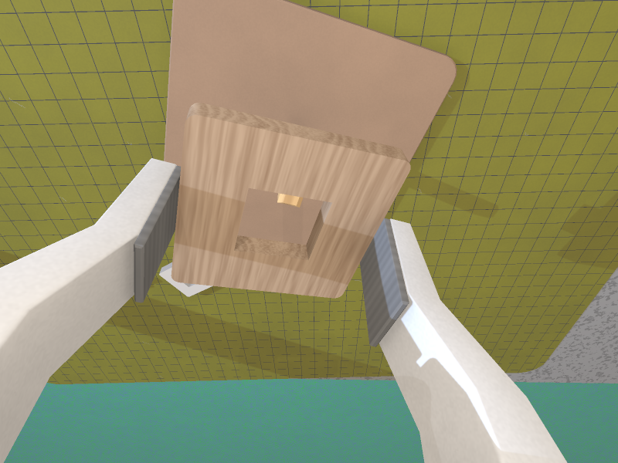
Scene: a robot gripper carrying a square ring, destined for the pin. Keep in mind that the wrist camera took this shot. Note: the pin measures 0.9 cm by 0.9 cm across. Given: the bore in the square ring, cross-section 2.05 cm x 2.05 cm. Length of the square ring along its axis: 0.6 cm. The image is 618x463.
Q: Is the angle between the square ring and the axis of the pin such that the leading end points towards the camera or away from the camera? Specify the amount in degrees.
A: 1 deg towards
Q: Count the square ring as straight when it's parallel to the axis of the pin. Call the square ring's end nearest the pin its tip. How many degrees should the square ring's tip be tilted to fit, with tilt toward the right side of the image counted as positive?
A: 5°
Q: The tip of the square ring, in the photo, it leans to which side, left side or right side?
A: left
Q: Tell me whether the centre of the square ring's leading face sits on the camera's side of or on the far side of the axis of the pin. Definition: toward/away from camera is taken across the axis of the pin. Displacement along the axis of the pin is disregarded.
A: camera's side
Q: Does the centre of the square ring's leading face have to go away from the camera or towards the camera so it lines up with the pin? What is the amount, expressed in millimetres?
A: 22.3 mm away
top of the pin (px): (291, 198)
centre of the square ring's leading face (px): (280, 212)
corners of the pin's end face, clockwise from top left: (286, 191), (300, 194), (296, 205), (283, 202)
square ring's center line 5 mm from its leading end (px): (281, 224)
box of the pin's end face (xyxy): [283, 191, 300, 205]
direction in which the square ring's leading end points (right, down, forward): [-0.11, -0.67, 0.74]
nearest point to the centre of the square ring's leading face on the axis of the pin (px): (289, 270)
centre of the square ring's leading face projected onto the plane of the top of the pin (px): (284, 144)
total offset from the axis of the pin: 22.6 mm
